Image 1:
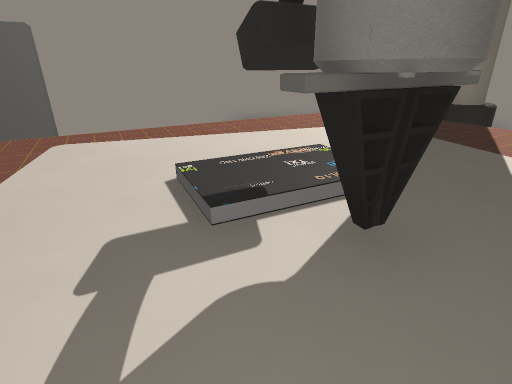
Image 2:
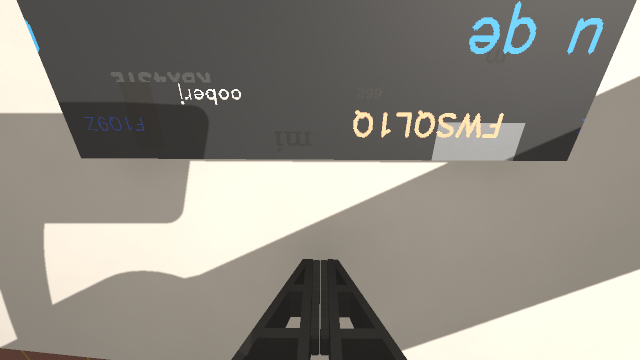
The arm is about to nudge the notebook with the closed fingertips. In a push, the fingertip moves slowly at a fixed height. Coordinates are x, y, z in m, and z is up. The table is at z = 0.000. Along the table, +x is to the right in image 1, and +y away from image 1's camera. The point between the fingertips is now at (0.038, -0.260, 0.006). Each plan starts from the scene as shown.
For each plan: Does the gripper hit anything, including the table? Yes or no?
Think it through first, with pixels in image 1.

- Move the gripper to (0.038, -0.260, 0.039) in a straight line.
Path of the gripper's tip: (368, 223) to (378, 157)
Height above the table: 0.006 m to 0.039 m
Nothing is in the way.
Answer: No

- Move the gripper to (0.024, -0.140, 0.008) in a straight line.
Path of the gripper's tip: (368, 223) to (304, 154)
Height above the table: 0.006 m to 0.008 m
After 0.042 m, a finger hits the notebook at (329, 182).
Answer: Yes

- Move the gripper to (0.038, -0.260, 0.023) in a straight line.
Path of the gripper's tip: (368, 223) to (373, 190)
Height above the table: 0.006 m to 0.023 m
Nothing is in the way.
Answer: No

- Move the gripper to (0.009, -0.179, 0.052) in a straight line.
Path of the gripper's tip: (368, 223) to (293, 107)
Height above the table: 0.006 m to 0.052 m
Nothing is in the way.
Answer: No
